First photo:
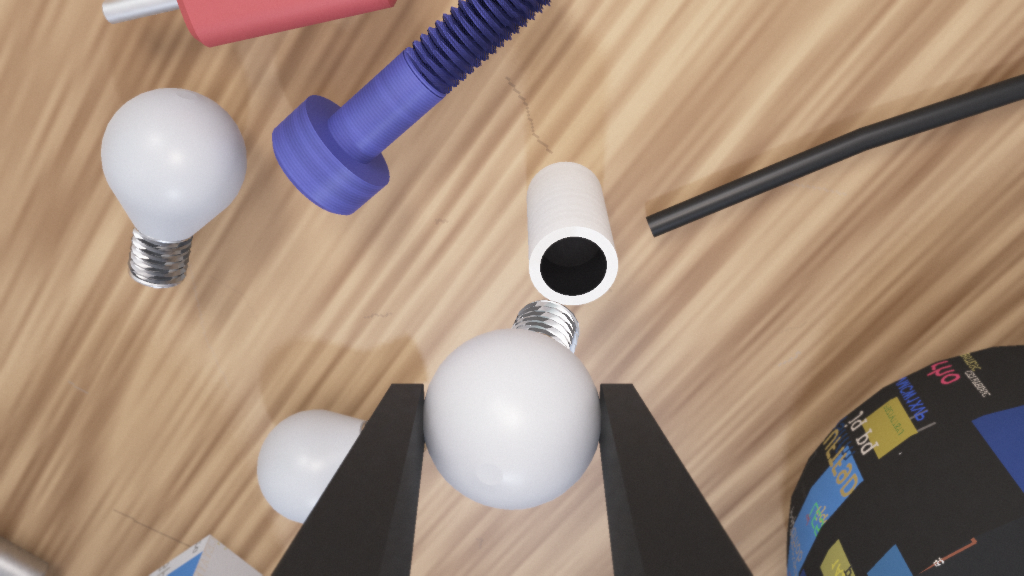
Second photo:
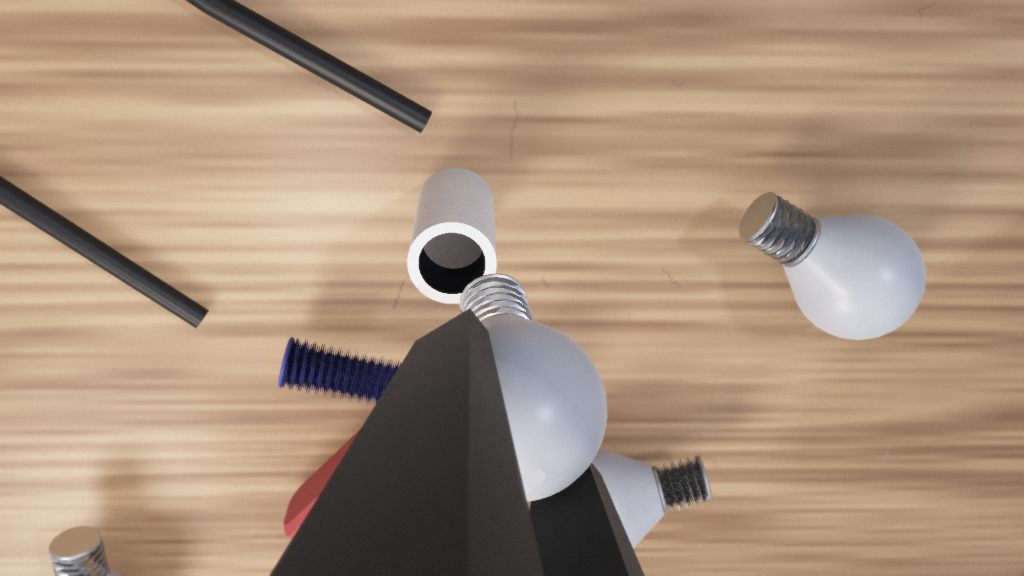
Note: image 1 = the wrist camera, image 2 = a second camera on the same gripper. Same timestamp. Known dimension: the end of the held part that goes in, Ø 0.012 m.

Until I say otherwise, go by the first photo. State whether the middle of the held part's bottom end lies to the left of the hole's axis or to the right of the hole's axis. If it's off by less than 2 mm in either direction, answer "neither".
left
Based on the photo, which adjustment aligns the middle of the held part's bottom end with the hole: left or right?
right
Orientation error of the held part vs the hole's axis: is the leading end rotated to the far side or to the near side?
far side
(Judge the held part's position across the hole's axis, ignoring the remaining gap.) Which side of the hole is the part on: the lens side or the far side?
the far side
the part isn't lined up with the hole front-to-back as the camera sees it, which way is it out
back, away from the camera
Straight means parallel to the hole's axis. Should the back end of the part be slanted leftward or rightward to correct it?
It should be slanted rightward.
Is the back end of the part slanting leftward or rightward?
It slants leftward.
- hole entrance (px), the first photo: (573, 266)
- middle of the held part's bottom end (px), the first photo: (547, 327)
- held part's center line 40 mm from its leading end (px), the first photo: (491, 469)
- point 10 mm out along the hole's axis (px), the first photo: (576, 292)
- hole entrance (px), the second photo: (452, 263)
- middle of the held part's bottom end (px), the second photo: (492, 299)
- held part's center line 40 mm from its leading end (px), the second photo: (530, 471)
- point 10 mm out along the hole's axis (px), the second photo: (450, 286)
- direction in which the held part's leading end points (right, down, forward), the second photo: [-0.15, -0.60, 0.79]
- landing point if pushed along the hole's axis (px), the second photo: (491, 269)
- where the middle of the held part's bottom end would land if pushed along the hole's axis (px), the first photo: (545, 292)
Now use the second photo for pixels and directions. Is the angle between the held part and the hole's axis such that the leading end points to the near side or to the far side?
near side
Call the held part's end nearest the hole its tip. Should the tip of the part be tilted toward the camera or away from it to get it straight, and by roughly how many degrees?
Away from the camera, 11°
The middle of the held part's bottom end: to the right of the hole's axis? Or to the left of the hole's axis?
right
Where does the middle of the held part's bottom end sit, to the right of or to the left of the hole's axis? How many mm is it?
right, 7.5 mm
